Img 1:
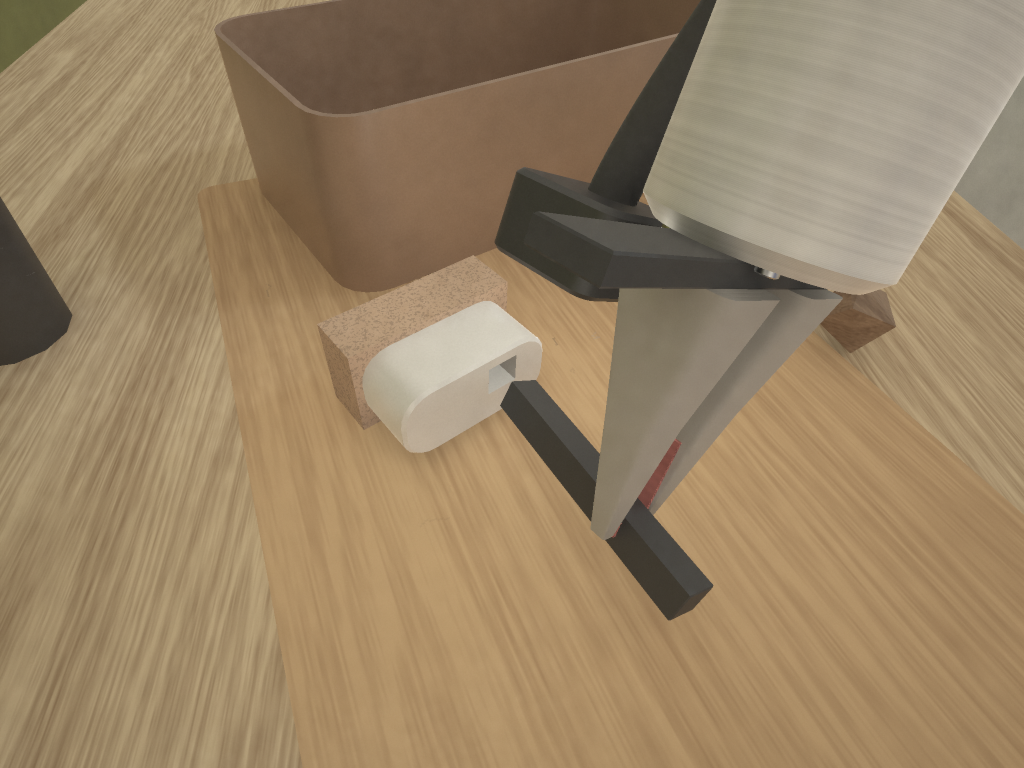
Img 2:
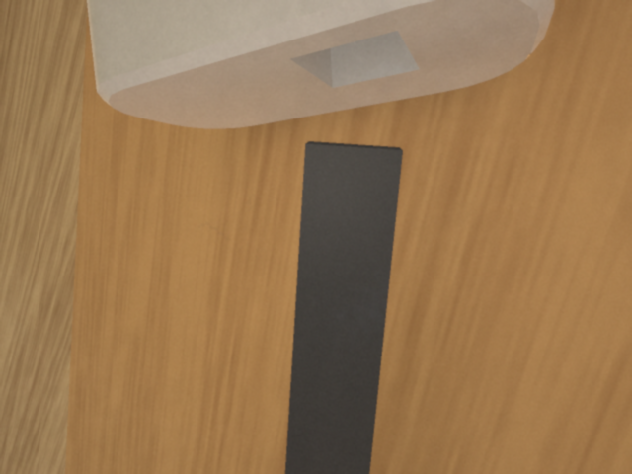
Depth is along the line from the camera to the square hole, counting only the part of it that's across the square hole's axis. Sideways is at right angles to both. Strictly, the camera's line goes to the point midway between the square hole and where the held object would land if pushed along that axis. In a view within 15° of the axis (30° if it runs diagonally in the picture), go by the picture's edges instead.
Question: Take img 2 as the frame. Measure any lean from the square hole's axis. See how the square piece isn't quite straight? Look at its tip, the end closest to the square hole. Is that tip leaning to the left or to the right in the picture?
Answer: Right
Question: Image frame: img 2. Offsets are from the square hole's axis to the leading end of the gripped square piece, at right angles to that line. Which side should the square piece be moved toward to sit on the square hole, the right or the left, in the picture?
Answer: right
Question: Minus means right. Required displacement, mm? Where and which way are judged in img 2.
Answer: -1 mm
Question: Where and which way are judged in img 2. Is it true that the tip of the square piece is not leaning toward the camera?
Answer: No
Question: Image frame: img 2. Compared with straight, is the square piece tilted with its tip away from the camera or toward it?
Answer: It's tilted with its tip toward the camera.
